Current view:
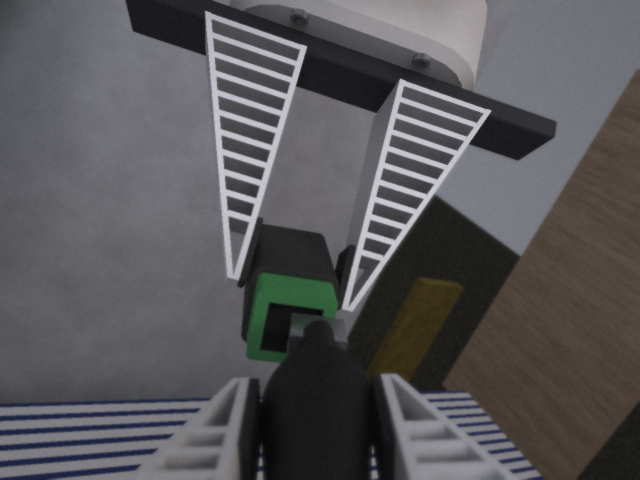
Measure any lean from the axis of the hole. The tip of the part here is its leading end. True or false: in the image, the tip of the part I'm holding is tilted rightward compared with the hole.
True
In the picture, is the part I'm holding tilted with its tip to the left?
No
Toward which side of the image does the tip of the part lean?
Right
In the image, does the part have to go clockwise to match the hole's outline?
Yes.
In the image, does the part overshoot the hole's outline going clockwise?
No.
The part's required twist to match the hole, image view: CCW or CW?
CW
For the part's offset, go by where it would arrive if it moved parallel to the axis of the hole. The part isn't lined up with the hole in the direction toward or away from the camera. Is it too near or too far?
Too far
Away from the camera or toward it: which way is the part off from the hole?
away
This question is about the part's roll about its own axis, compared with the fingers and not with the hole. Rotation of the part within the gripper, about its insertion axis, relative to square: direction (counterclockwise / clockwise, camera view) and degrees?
clockwise, 9.6°
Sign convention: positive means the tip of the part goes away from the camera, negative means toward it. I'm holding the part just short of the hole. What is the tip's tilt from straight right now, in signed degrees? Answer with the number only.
3.5
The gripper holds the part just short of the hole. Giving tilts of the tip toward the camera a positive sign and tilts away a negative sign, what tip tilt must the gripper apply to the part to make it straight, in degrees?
+3.5°
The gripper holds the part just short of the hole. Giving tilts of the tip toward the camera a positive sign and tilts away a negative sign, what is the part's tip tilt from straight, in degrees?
-3.5°
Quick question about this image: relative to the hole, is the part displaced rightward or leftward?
It's displaced rightward.
